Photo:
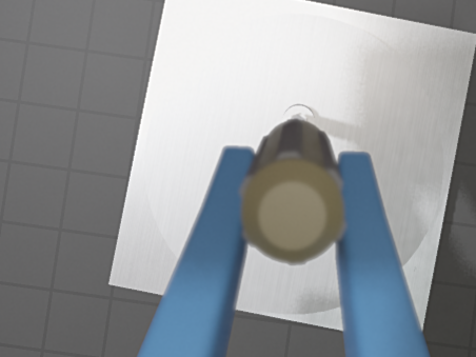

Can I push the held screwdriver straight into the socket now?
No. Roll the held screwdriver 8.2° clockwise, as seen from its back end. Move the held screwdriver 0.6 mm toward the bottom of the picture. Then slide it straight in.
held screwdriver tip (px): (297, 122)
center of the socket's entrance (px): (298, 121)
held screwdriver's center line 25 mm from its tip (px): (296, 131)
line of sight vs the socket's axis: 6.0°
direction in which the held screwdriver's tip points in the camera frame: [0.00, 0.03, 1.00]
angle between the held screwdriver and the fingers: 31.3°
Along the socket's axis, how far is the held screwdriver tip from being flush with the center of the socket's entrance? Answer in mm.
Hard to tell from nearly end-on: roughly 0 to 26 mm. A side view would help.
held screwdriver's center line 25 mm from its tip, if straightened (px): (296, 131)
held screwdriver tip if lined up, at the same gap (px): (298, 124)
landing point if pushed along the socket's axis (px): (297, 120)
